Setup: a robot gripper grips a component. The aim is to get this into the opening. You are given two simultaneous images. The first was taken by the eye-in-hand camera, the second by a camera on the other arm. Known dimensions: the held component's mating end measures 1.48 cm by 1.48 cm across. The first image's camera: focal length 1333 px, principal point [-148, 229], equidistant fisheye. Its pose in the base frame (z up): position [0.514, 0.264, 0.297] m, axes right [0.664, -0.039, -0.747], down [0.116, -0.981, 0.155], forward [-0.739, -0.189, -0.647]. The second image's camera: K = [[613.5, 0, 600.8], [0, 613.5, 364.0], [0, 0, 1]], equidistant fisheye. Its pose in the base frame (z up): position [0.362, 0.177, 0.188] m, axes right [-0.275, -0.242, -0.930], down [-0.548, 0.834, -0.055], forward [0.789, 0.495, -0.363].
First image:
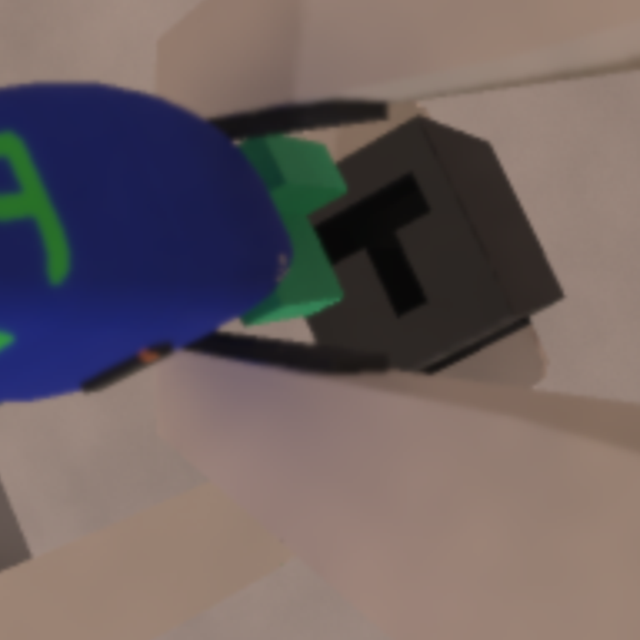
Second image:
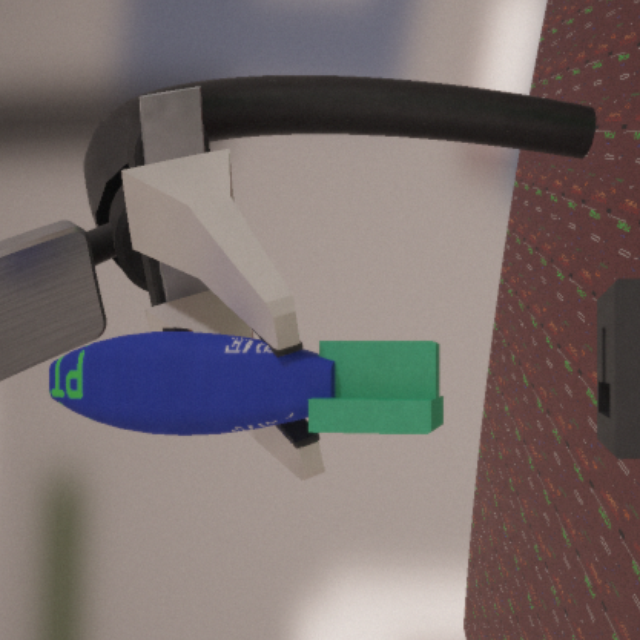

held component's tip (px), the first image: [298, 241]
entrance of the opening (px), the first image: [386, 254]
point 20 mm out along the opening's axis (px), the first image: [341, 256]
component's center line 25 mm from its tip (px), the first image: [209, 242]
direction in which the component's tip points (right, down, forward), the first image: [0.61, 0.00, 0.79]
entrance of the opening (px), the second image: [603, 370]
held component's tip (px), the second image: [437, 385]
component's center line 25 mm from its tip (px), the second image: [298, 384]
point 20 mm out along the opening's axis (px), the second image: [485, 370]
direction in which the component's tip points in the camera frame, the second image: [0.99, 0.00, 0.12]
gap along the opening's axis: 28.0 mm
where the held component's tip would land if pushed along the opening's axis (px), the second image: [604, 386]
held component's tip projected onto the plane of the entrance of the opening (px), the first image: [368, 241]
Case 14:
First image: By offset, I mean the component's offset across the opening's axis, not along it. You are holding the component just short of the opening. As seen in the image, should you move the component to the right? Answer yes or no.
Yes
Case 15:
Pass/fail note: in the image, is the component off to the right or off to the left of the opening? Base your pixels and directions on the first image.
Off to the left
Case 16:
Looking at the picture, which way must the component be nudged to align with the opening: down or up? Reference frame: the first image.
Down
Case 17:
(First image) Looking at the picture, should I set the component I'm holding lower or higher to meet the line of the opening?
lower
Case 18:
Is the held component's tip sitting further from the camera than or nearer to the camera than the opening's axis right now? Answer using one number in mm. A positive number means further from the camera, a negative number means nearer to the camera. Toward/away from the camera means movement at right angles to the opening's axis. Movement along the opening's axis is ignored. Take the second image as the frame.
-1.3
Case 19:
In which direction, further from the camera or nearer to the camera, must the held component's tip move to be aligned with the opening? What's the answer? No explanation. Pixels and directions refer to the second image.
further
